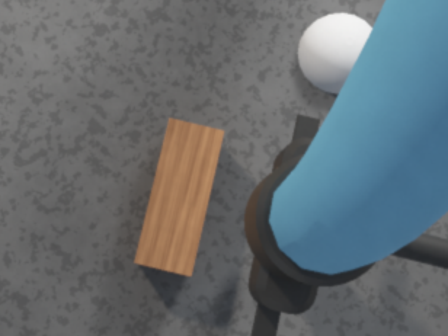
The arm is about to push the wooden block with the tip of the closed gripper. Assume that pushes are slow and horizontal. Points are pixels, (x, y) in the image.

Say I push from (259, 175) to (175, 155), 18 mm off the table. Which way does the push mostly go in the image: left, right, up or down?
left

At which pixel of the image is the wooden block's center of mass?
(179, 198)

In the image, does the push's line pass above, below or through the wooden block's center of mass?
Above it

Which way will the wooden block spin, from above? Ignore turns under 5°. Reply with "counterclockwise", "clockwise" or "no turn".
counterclockwise
